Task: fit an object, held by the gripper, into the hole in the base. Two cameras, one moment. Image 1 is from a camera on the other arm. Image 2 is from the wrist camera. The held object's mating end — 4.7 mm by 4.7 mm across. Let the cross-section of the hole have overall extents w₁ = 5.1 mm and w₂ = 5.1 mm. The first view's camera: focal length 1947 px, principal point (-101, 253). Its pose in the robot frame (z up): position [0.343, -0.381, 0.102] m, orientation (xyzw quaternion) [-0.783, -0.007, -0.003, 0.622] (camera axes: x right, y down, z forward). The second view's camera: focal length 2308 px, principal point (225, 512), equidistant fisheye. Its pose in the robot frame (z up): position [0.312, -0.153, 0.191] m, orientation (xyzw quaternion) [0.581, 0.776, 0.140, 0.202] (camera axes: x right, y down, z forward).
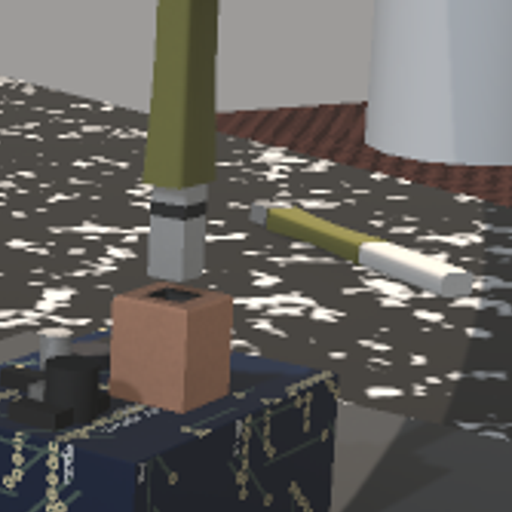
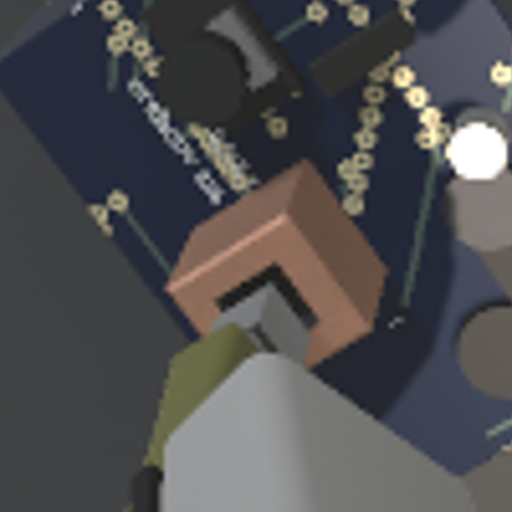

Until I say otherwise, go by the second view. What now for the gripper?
It's lined up and straight, so guide it straight in.
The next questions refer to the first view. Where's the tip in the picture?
(175, 275)
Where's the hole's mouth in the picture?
(173, 295)
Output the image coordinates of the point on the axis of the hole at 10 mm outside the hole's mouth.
(177, 212)
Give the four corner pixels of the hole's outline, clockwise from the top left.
(143, 295), (167, 287), (203, 294), (180, 302)
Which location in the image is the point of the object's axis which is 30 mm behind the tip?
(187, 22)
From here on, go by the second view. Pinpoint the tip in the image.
(264, 325)
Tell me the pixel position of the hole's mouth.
(267, 311)
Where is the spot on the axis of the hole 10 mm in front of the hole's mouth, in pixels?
(246, 369)
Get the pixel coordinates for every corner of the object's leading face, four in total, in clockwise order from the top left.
(216, 316), (272, 281), (312, 335), (256, 369)
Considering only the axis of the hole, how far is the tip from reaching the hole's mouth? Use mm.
2.3 mm
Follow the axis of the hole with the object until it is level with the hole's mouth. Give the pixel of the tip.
(268, 313)
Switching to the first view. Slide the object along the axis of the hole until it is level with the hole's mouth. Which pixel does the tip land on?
(174, 294)
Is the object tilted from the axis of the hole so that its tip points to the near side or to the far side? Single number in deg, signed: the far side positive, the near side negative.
0
